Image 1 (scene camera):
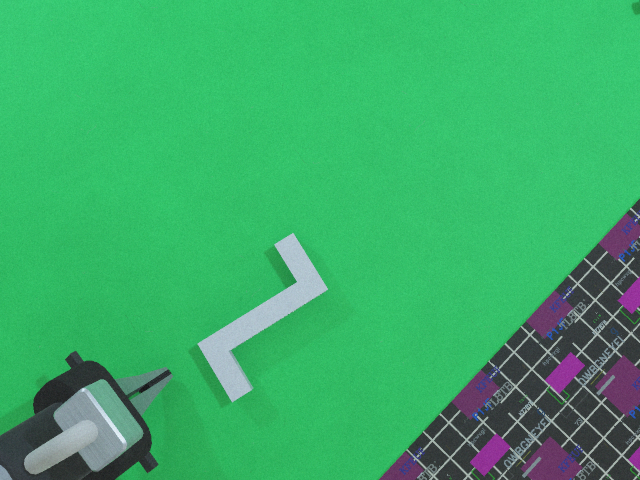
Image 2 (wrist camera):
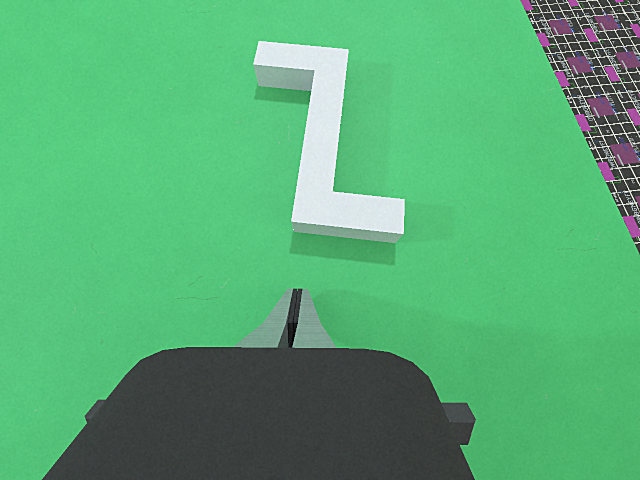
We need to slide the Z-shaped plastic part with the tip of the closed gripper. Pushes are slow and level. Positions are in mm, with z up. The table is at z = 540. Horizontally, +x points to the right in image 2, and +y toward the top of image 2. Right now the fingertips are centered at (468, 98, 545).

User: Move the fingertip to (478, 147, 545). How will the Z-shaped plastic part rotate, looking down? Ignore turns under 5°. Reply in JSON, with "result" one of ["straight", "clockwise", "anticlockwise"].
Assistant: {"result": "straight"}
